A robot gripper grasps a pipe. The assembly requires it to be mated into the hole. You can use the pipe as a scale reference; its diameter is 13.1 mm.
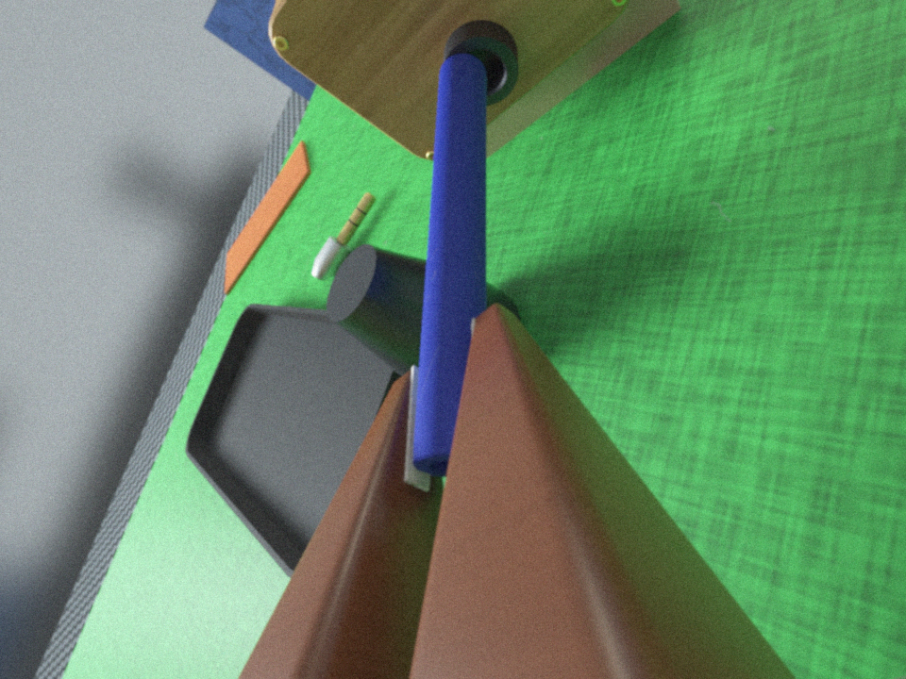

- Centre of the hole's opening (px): (480, 73)
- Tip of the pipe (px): (462, 75)
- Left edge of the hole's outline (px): (456, 73)
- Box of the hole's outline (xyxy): [457, 51, 504, 94]
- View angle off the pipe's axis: 34 degrees
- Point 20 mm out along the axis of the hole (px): (480, 120)
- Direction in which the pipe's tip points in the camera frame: [0.02, -0.86, 0.51]
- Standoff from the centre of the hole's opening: 1 mm

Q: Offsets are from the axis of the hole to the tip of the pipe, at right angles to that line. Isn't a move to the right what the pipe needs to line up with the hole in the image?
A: Yes

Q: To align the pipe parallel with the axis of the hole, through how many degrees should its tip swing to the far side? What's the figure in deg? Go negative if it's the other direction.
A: 0

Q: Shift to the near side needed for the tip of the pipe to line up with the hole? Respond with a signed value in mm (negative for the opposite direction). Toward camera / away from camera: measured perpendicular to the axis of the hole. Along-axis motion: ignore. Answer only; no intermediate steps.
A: 0
